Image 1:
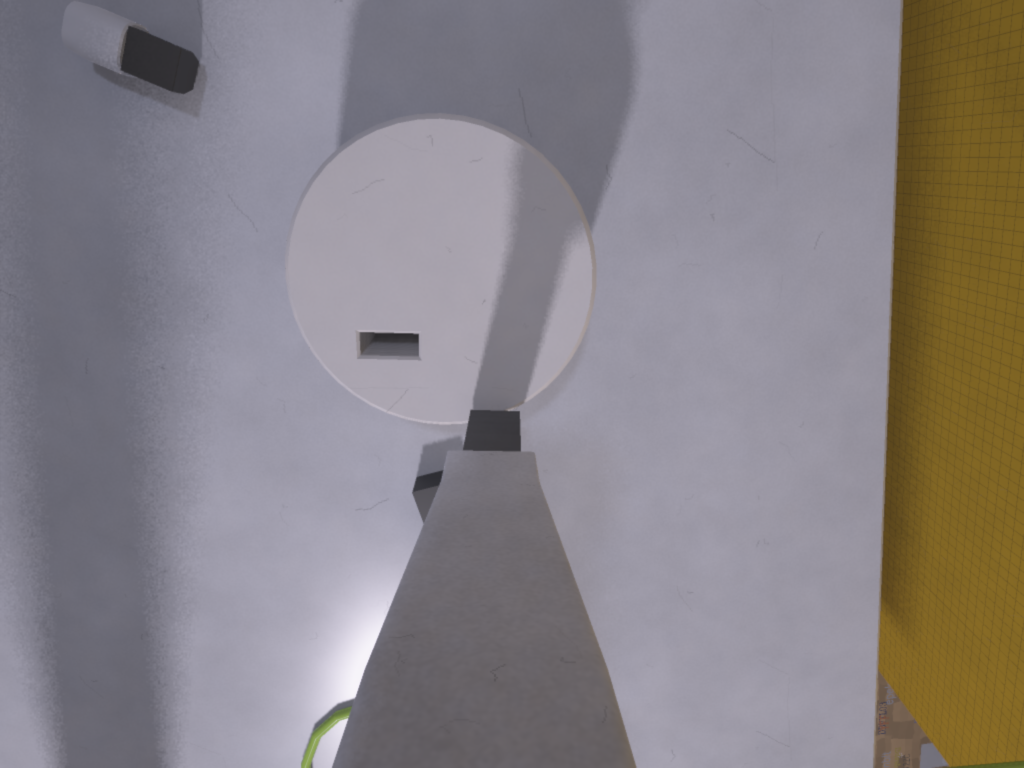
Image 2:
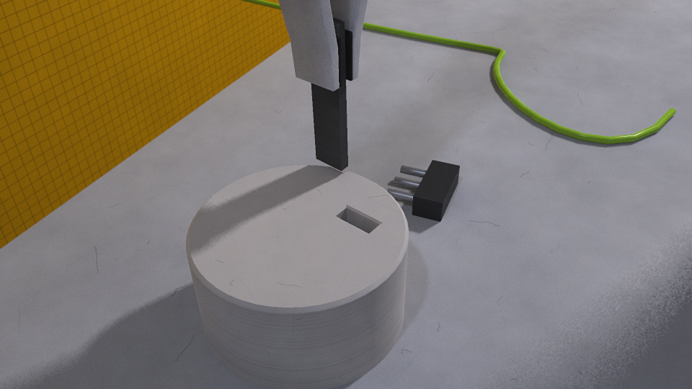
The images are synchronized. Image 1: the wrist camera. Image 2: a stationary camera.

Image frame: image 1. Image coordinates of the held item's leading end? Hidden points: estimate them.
(495, 416)
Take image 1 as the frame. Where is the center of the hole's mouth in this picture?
(388, 345)
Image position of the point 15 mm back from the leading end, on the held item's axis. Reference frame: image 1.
(493, 434)
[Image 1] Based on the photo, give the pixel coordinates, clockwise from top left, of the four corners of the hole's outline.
(358, 332), (418, 334), (418, 357), (359, 356)
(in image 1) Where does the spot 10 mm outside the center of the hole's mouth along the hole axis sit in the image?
(383, 354)
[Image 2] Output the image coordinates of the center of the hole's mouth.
(357, 218)
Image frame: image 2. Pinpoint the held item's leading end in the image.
(332, 163)
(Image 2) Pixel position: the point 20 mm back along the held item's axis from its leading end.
(330, 128)
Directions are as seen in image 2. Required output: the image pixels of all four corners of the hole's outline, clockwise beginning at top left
(335, 214), (346, 206), (379, 222), (368, 232)
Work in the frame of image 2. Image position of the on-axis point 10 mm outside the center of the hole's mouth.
(357, 200)
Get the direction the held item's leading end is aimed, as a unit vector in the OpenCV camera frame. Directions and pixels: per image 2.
[0.02, 0.77, 0.64]
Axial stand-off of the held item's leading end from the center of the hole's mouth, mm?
1.8 mm
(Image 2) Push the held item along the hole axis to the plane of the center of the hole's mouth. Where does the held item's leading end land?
(332, 166)
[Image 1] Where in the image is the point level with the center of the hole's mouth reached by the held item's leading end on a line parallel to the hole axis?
(495, 414)
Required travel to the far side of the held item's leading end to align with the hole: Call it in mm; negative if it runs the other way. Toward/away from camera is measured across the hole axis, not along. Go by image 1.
-13.2
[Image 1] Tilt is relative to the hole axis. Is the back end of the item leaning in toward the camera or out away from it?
toward
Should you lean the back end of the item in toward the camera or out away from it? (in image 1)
away
